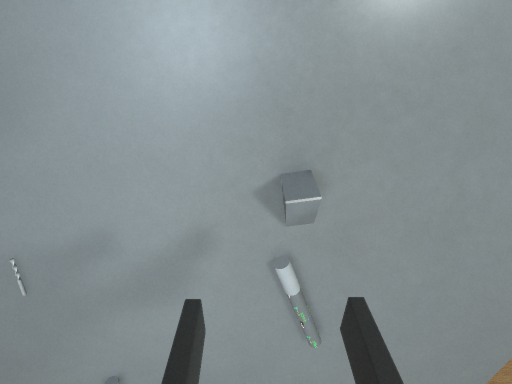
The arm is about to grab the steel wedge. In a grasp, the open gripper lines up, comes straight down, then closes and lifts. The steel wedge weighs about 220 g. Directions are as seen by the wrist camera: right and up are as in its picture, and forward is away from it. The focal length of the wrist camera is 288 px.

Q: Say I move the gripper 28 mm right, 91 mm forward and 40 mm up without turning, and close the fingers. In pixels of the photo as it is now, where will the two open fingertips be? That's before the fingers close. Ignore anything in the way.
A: (262, 210) and (343, 209)

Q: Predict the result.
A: It's held firmly, and lifts cleanly.
